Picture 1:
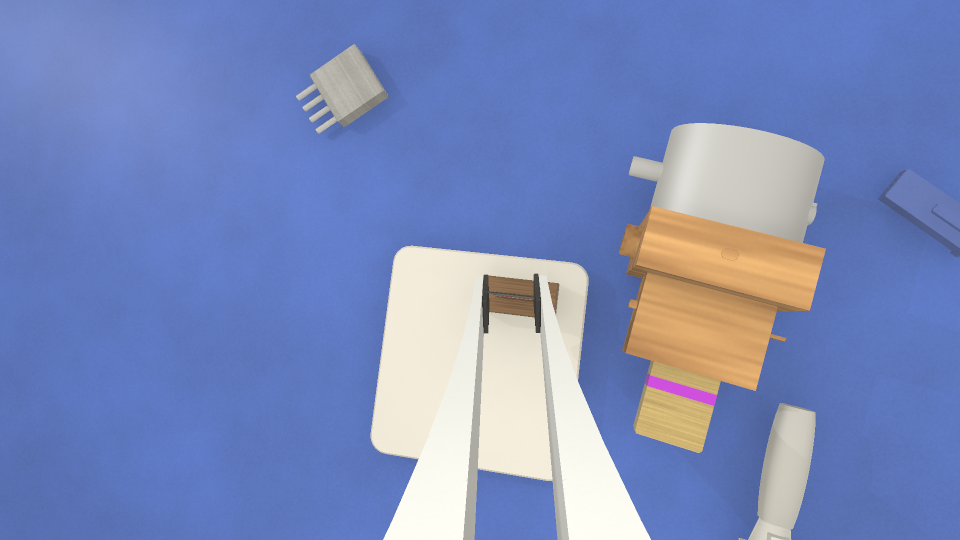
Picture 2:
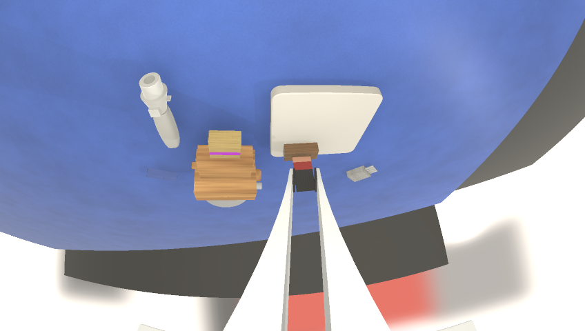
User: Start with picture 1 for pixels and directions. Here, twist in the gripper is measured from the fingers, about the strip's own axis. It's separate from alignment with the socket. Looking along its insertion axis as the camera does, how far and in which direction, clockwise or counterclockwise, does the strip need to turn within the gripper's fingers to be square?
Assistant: It needs to turn 8° counterclockwise in the fingers.
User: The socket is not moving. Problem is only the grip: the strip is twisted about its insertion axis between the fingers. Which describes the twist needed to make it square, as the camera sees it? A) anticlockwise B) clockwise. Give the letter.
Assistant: A
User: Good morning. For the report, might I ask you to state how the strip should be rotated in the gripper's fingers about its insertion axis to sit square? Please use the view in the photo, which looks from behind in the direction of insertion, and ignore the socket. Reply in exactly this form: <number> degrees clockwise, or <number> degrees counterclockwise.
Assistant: 8 degrees counterclockwise
